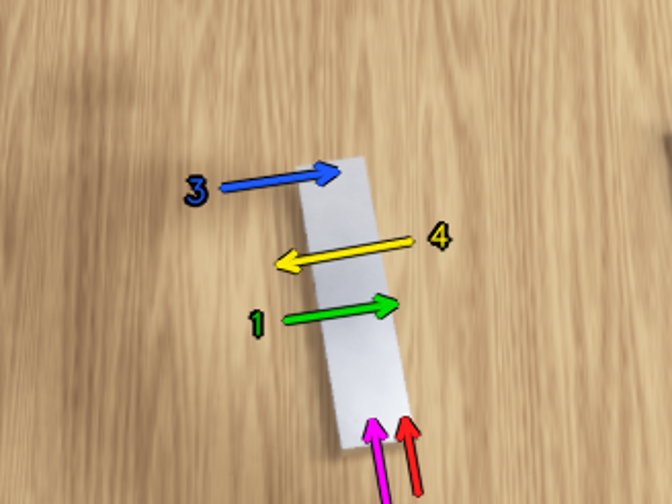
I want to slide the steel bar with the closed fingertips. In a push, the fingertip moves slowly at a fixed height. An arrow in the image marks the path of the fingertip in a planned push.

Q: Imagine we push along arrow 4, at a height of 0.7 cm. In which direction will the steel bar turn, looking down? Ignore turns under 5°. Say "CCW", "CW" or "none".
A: CCW
